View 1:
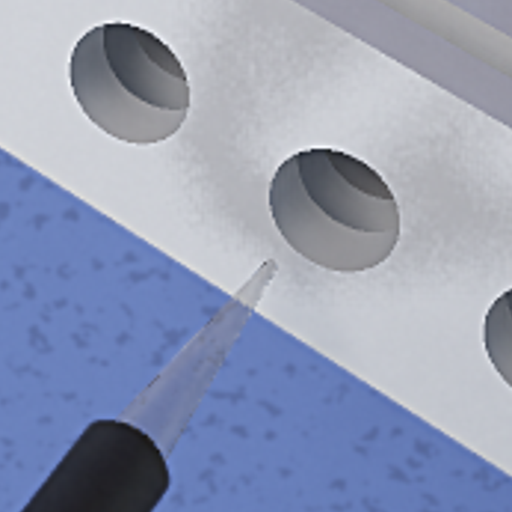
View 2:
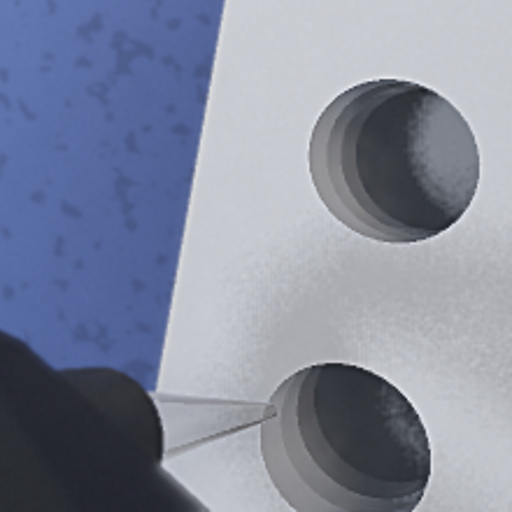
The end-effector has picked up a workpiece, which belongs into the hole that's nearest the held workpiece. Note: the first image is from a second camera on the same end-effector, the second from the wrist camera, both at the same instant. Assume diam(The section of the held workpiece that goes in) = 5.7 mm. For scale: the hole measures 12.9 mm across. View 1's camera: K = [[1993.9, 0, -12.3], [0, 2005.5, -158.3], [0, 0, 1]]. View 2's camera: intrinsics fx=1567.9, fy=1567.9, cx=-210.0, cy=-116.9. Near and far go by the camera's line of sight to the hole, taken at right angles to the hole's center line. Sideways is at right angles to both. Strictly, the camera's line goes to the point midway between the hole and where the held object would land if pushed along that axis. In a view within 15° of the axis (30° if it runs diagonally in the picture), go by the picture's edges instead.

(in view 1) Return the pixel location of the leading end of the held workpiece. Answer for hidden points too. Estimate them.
(272, 264)
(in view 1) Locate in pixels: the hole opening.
(333, 210)
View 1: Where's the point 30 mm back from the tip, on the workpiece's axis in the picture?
(110, 480)
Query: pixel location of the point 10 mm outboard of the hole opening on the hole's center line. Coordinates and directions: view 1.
(296, 263)
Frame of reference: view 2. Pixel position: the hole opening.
(343, 447)
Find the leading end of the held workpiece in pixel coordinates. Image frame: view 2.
(270, 410)
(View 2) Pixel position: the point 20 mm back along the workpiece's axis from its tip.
(155, 426)
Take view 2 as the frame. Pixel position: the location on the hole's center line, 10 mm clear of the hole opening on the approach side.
(318, 470)
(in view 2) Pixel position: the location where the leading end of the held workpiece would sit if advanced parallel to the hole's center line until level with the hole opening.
(285, 400)
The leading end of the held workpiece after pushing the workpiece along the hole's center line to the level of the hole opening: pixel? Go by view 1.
(293, 235)
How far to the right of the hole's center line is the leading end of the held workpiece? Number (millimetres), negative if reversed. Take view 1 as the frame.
-1.7
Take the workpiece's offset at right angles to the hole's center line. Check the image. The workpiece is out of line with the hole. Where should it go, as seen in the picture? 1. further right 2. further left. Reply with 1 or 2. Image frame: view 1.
1
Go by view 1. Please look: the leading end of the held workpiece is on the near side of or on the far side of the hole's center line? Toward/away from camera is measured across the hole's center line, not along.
Far side
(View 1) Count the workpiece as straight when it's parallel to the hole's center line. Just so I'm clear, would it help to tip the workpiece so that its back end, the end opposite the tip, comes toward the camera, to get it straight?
Yes
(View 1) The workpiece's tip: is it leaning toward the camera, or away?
toward
